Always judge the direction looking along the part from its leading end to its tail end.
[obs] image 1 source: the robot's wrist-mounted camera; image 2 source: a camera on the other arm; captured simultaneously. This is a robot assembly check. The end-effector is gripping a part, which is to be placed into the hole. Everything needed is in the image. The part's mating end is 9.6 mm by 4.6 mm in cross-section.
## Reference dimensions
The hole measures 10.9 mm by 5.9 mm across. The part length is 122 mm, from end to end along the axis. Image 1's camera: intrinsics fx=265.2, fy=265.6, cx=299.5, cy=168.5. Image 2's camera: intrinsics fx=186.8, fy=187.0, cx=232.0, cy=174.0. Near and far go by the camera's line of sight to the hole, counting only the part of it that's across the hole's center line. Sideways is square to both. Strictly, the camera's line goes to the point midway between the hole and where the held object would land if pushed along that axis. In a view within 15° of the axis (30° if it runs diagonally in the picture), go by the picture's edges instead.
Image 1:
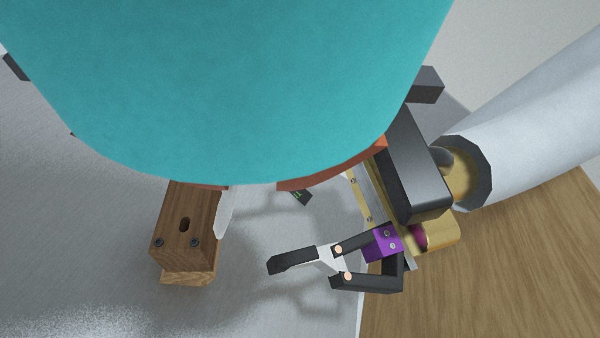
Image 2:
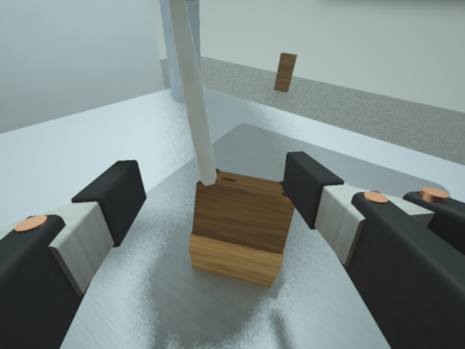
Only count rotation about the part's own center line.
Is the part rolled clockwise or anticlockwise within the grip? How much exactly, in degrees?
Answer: Clockwise, 24 degrees

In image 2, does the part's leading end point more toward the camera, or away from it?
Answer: Away
